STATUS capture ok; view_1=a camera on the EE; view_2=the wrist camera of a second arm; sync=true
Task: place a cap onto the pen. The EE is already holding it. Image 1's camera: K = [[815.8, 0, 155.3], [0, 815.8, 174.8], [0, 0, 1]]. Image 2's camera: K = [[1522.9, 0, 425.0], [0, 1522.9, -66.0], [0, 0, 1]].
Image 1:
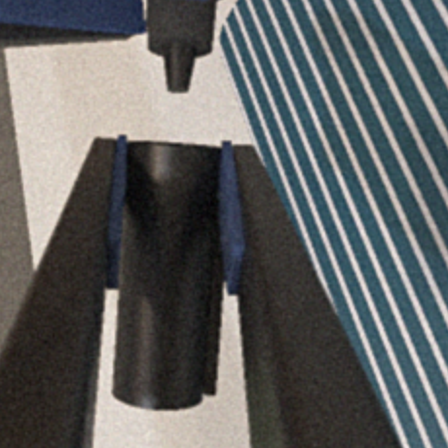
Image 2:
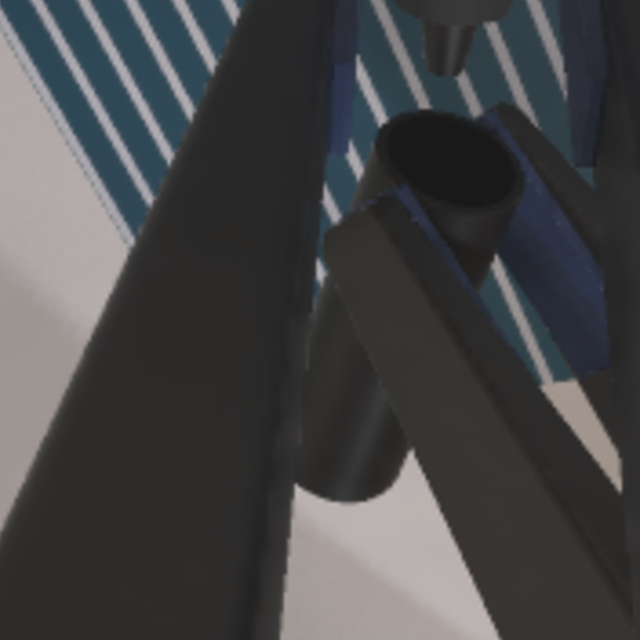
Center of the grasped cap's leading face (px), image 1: (174, 143)
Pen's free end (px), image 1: (177, 90)
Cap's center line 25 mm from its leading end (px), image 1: (166, 268)
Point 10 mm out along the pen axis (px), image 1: (175, 139)
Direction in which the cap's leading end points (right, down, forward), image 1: [0.07, -1.00, -0.07]
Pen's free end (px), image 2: (444, 67)
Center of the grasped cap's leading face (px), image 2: (451, 159)
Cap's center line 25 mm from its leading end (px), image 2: (390, 309)
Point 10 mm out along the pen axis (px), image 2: (437, 142)
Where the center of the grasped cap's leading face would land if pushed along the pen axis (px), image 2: (460, 74)
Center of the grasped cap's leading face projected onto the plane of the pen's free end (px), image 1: (177, 87)

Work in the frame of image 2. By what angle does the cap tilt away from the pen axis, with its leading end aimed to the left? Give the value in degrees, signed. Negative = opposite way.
-13

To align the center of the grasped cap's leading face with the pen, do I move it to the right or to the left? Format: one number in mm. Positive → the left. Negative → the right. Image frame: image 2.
2

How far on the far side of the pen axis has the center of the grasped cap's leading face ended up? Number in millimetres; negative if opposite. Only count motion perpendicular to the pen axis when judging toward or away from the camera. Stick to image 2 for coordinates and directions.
-1

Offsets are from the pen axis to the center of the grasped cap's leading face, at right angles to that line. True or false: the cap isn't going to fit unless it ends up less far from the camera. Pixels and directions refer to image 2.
False

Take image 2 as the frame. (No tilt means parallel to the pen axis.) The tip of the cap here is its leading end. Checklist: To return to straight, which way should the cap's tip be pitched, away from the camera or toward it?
The tip should be pitched 6° away from the camera.

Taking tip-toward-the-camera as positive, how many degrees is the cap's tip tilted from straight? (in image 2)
6 degrees
